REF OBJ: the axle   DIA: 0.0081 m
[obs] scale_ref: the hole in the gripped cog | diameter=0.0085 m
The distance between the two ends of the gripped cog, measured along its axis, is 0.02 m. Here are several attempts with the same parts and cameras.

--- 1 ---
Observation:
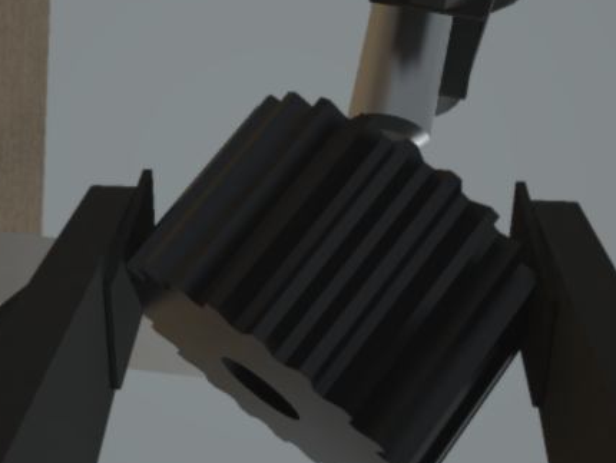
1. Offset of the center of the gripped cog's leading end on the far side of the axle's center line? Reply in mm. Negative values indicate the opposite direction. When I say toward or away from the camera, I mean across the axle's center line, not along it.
-1.1
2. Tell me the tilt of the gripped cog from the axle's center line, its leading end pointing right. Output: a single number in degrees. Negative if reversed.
+25
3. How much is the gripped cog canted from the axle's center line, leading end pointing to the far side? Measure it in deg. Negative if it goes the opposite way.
-1

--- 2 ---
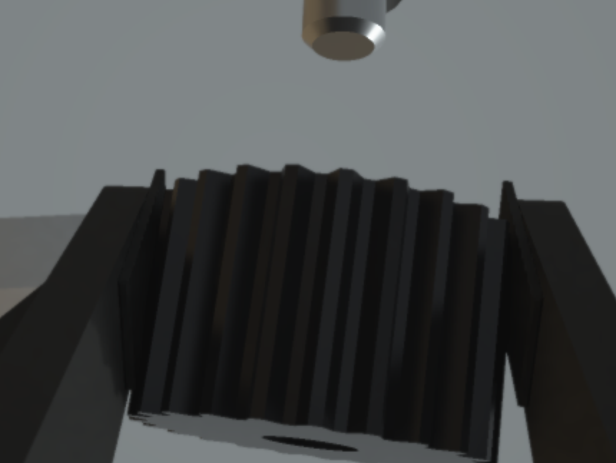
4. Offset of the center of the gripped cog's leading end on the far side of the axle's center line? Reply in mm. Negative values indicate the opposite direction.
-0.1
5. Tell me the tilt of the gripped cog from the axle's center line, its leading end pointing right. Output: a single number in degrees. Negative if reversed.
+5
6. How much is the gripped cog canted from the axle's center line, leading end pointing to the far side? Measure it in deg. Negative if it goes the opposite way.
-4
